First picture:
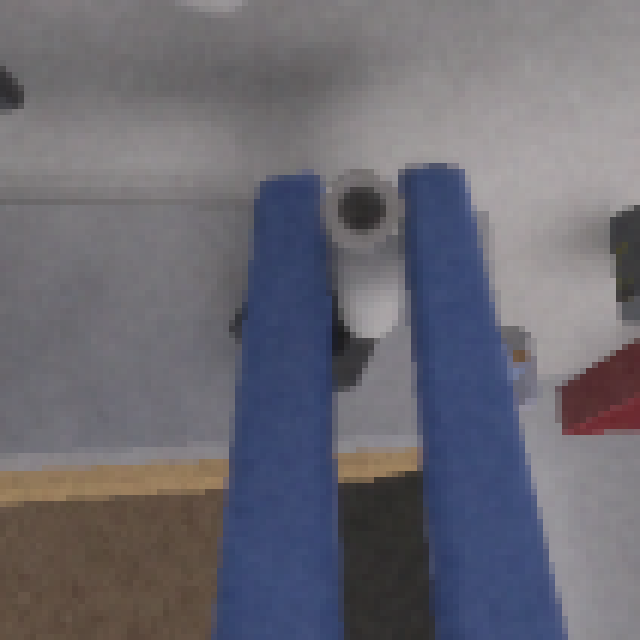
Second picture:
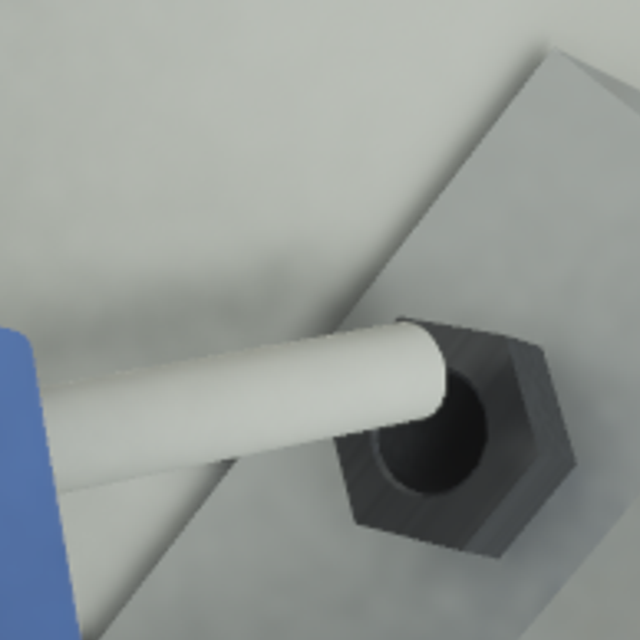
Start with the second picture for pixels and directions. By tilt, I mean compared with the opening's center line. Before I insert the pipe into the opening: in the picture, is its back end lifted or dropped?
Dropped
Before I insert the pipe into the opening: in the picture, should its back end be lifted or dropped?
Lifted
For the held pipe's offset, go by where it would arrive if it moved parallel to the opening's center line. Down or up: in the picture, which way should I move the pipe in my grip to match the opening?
down
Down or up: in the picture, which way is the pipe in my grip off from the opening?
up
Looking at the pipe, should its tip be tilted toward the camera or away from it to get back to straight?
away
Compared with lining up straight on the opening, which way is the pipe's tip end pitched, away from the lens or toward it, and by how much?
Toward the lens, 10°
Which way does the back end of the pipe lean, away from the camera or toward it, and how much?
Away from the camera, 10 degrees.
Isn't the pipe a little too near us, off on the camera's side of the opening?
Yes
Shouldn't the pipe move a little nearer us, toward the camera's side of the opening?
No
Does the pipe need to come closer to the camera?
No.
